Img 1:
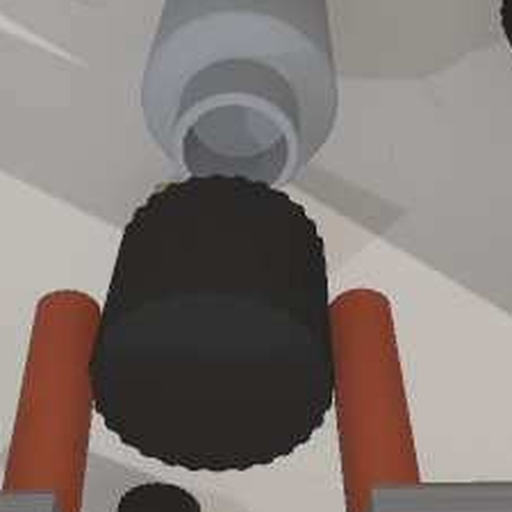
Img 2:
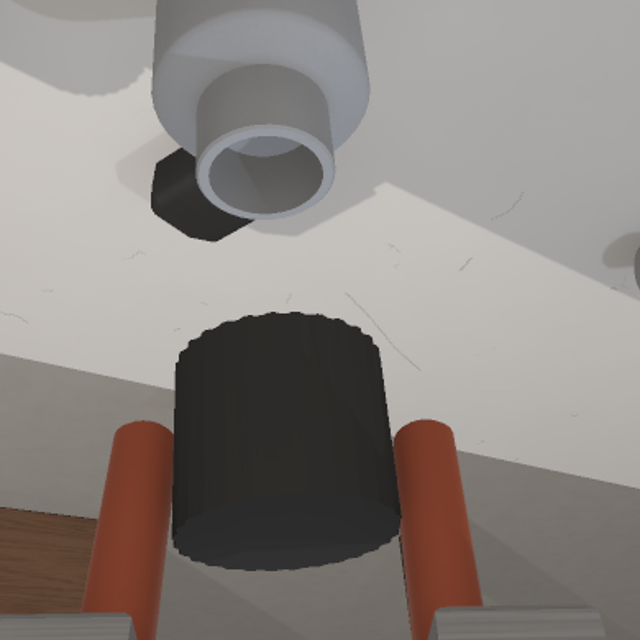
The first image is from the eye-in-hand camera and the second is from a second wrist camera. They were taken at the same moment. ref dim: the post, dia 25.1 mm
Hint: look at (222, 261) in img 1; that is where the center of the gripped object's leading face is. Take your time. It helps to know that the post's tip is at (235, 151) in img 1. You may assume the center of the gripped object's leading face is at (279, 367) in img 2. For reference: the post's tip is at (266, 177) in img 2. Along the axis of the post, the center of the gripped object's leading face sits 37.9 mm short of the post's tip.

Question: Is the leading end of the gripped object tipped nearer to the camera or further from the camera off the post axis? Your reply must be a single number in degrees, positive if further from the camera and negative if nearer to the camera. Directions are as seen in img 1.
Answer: +0.6
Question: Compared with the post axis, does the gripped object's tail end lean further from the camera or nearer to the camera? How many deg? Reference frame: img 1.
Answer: 0.6° nearer
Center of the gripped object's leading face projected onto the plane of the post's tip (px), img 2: (269, 187)
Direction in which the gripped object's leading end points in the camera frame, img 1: [0.01, -0.50, 0.87]
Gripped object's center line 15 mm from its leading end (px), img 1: (216, 326)
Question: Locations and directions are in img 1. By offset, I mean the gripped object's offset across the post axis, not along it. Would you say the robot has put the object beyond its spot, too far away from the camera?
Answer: No
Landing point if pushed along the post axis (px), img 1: (233, 139)
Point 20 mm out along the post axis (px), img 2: (271, 265)
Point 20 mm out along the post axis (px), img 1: (230, 210)
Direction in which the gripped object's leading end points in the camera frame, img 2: [-0.09, -0.82, 0.57]
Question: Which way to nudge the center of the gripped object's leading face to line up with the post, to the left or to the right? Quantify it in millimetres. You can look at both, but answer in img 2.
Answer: 0.4 mm left
